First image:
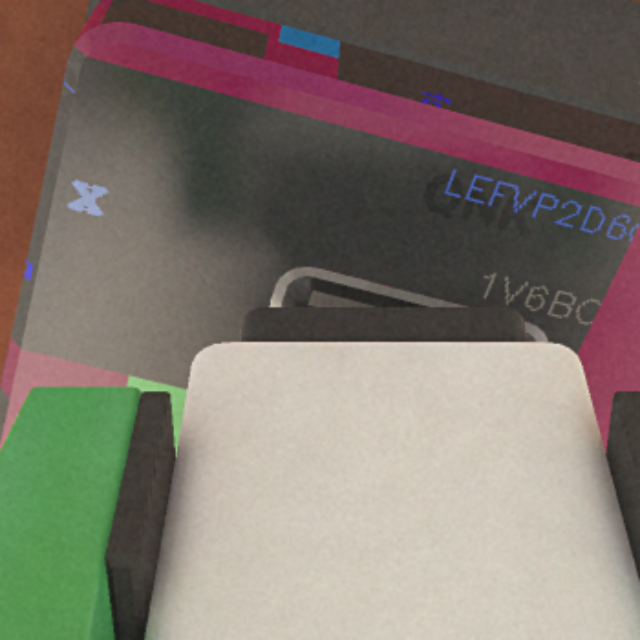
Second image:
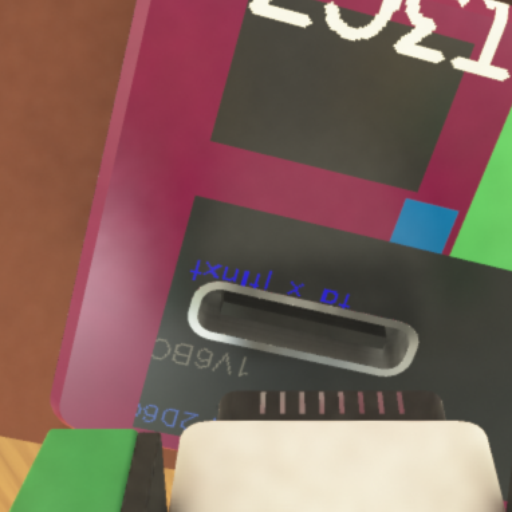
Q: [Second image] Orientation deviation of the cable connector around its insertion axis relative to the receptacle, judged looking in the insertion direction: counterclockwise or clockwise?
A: counterclockwise

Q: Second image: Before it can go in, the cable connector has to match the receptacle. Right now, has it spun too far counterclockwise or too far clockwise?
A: counterclockwise

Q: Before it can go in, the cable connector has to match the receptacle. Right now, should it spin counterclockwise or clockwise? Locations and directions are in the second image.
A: clockwise

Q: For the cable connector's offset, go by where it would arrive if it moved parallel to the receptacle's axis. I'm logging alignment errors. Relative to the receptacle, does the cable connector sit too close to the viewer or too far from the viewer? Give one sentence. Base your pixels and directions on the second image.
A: It sits too far from the viewer.

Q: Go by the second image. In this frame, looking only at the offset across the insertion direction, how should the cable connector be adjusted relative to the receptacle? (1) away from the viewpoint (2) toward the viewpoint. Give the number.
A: 2

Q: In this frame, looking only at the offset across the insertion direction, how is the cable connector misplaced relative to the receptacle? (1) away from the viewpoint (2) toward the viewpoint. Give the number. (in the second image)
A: 1

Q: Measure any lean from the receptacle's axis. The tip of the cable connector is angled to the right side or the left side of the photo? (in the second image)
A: It is angled to the right side.

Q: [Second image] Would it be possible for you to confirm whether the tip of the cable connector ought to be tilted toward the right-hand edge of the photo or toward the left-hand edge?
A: It ought to be tilted toward the left-hand edge.

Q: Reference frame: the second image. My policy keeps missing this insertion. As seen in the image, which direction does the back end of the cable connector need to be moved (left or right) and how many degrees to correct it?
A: Right, 2 degrees

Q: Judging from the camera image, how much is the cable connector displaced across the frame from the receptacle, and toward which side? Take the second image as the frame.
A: 2 mm toward the right
